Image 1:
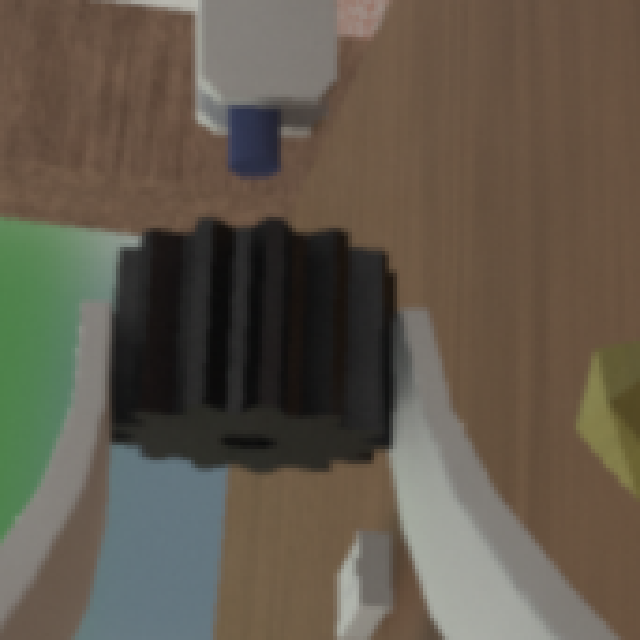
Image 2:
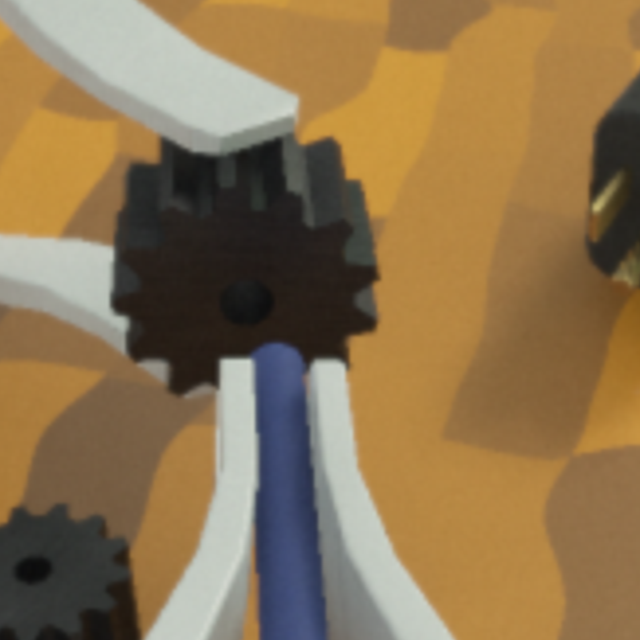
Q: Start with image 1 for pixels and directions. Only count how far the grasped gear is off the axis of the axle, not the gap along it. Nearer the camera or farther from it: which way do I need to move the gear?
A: Farther from it.
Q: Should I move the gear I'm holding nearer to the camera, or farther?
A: I should move it farther.
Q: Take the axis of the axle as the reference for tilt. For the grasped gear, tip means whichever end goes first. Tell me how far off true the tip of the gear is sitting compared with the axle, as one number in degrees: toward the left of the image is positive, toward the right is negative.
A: -2.5°
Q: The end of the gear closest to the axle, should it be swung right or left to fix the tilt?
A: It should be swung left.
